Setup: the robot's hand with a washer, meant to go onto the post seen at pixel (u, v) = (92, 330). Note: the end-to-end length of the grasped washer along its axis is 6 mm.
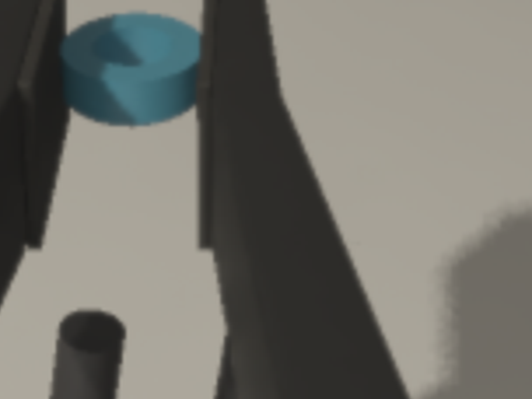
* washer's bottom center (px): [134, 90]
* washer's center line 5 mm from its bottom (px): [133, 50]
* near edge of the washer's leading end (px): [129, 128]
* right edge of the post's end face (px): [125, 334]
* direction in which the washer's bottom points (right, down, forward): [-0.02, 0.93, 0.38]
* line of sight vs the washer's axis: 60°
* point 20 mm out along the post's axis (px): [113, 173]
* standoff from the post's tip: 23.3 mm
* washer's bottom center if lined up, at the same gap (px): [116, 146]
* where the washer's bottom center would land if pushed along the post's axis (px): [110, 266]

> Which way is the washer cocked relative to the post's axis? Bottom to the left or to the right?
right

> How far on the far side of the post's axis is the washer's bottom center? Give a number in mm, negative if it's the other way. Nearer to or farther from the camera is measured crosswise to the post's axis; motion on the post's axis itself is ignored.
+11.7

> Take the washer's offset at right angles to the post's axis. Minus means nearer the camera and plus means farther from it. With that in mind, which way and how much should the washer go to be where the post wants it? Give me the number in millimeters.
-11.7 mm

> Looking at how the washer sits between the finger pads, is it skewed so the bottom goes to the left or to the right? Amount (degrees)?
0°
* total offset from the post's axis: 11.8 mm
